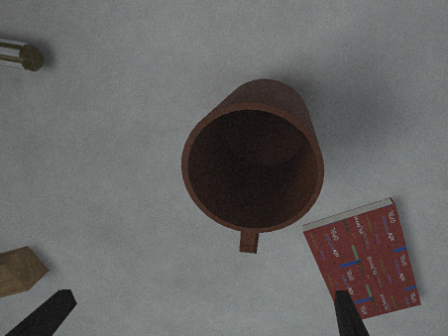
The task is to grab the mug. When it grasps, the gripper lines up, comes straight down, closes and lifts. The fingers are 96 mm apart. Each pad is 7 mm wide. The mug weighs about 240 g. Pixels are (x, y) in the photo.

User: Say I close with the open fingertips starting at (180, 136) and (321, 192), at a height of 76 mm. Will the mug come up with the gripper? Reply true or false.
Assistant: true
